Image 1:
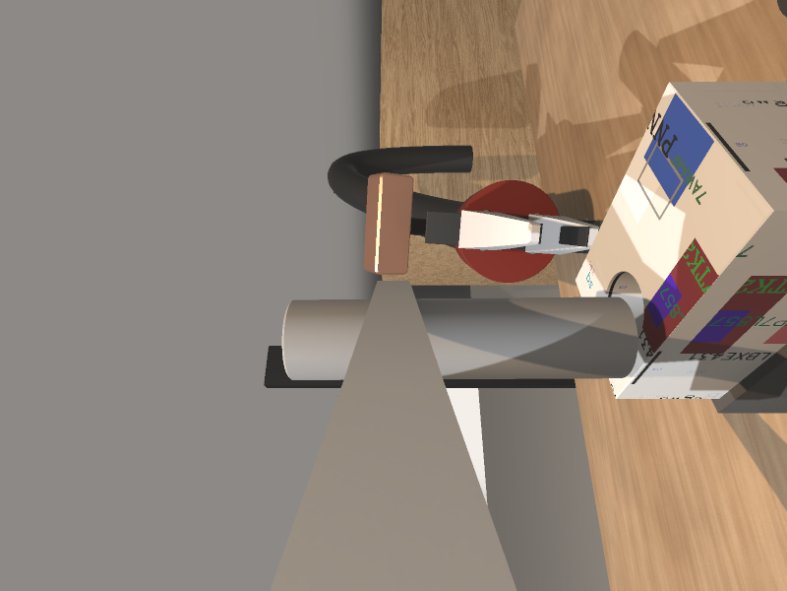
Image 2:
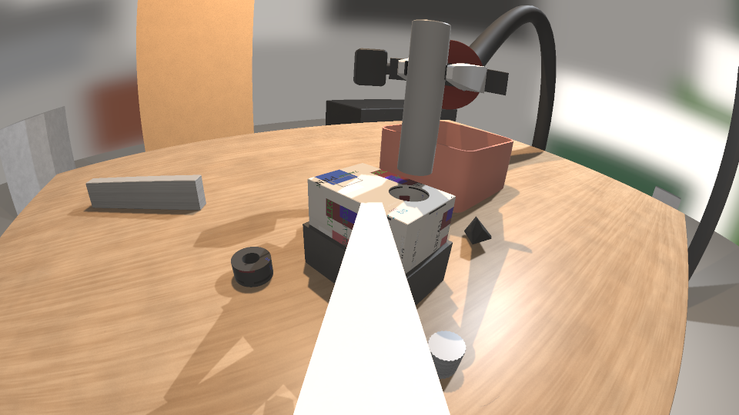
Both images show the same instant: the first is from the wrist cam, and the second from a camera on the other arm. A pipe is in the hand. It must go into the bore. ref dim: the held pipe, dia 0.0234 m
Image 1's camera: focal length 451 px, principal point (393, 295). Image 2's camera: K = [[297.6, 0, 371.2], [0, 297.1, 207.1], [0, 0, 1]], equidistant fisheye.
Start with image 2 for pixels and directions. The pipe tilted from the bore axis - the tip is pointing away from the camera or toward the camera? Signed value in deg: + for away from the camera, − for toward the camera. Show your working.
If it were straight, the pipe would be seen about 72° from end-on
It's seen about 71° from end-on
Its rear end leans 72 - 71 = 1° toward the camera, so its tip points away from the camera
=> 1
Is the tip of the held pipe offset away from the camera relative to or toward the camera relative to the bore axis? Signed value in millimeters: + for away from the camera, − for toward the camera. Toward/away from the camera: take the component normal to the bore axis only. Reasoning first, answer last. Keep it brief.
Image 2: tip at (414, 169), bore at (409, 192)
Image 1: tip at (617, 337), bore at (622, 310)
Let g be the gap along the axis, d the offset away from image 2's camera, and s the offset to the right in image 2
s ≈ 1.7 mm
In image 2 it looks 15.9 mm out along the axis: 0.92 g + 0.39 d = 15.9
In image 1 it looks 1.5 mm out along the axis: 0.89 g - 0.42 d + 0.16 s = 1.5
Solving: g = 9.8 mm, d = 17.8 mm
=> 17.8
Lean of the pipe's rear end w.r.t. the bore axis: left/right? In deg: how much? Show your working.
Tip at (414, 169)
50 mm back along its center line: (424, 93)
If it were straight, that would be at (422, 93)
The difference has a component of 1.3 px right
At about 1.63 px/mm, that's 1.3 / 1.63 = 0.8 mm
Its rear end leans asin(0.8 / 50) = 1° that way, so its tip points left
=> Right, 1°
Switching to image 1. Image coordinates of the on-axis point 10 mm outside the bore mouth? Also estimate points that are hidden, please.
(591, 310)
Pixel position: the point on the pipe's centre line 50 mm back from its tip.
(444, 338)
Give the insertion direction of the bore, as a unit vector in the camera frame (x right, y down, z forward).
[1.00, 0.00, 0.00]
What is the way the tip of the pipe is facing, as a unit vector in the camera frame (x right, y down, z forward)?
[1.00, -0.01, -0.02]
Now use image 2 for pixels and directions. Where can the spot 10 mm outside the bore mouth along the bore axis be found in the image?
(410, 177)
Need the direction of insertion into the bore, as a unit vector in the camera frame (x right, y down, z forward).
[-0.06, 0.89, 0.45]
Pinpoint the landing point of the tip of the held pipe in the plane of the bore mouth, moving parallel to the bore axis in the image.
(412, 182)
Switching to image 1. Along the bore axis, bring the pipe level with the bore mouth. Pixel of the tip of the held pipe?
(650, 337)
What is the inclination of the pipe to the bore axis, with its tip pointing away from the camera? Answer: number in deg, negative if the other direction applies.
-1
